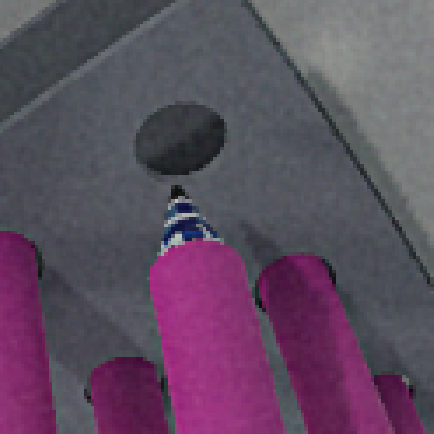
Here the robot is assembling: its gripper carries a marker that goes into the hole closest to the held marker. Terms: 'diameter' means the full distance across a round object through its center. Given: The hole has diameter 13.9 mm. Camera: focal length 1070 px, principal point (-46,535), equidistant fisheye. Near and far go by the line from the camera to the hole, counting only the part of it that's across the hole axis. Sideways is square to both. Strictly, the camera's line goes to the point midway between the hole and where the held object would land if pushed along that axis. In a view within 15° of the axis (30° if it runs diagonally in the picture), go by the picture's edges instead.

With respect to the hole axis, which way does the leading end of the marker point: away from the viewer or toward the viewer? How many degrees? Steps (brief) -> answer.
Leading end at (176,187)
30 mm back along its center line: (217,367)
If it were straight, that would be at (224,340)
The difference has a component of 26.4 px away from the viewer
At about 6.44 px/mm, that's 26.4 / 6.44 = 4.1 mm
Its tail end leans asin(4.1 / 30) = 8° that way, so its leading end points toward the viewer
Final answer: Toward, 8°
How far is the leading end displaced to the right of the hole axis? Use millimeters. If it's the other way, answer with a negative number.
-2.7
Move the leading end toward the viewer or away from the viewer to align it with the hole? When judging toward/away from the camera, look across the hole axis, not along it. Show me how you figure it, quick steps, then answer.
Leading end at (176,187), hole at (182,144)
Gap along the axis ≈ 13.5 mm
Pushed straight in, it lands at (158,135)
Its miss has a component of 16.6 px toward the viewer
Scale that way ≈ 5.94 px/mm
Offset = 16.6 / 5.94 = 2.8 mm
Final answer: Away
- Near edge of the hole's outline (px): (168,105)
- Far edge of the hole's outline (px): (195,182)
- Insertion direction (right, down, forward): [-0.03, -0.79, 0.61]
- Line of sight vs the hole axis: 33°
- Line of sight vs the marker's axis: 43°
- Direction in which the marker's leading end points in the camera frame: [-0.03, -0.87, 0.49]
